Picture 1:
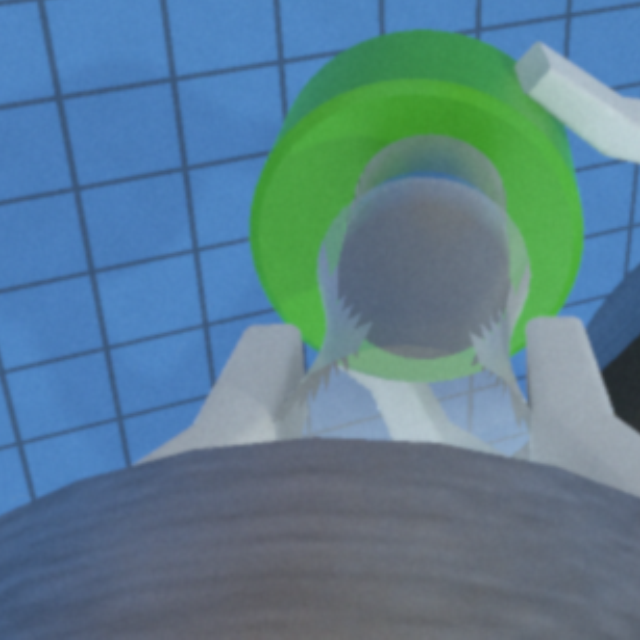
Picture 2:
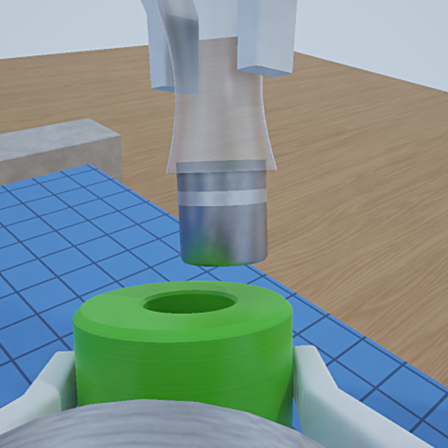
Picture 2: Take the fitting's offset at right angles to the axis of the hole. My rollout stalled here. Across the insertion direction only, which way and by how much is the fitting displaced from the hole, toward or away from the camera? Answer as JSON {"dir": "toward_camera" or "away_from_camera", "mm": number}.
{"dir": "away_from_camera", "mm": 6.1}

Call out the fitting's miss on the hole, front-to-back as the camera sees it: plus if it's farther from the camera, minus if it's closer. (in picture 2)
+6.1 mm

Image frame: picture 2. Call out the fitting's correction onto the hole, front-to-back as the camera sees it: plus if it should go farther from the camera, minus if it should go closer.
-6.1 mm

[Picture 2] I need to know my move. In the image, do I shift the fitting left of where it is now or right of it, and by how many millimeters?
Left of it, 10.8 mm
